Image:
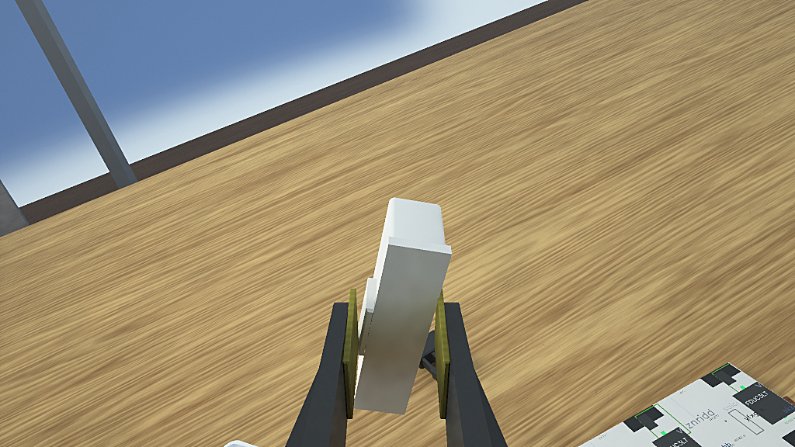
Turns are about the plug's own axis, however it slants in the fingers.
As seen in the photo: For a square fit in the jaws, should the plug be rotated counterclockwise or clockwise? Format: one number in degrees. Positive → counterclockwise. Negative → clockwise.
11
